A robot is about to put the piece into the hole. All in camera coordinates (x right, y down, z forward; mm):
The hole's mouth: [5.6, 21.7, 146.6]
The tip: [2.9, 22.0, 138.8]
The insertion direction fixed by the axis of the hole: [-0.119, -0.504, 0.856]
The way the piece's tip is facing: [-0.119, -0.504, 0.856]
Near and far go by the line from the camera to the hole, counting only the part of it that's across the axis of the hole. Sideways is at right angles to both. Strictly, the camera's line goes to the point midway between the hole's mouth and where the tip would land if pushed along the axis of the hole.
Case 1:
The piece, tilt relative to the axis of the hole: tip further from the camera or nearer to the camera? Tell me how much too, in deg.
0°
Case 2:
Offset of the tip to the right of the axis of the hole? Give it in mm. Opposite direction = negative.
-3
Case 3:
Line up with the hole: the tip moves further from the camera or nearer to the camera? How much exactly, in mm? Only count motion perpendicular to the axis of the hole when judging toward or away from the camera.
Further, 4 mm
